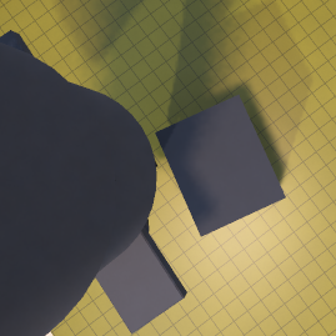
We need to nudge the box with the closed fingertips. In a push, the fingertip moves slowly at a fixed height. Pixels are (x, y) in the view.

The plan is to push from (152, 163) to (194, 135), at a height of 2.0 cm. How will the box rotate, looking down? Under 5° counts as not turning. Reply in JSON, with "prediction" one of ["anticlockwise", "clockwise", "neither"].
{"prediction": "clockwise"}
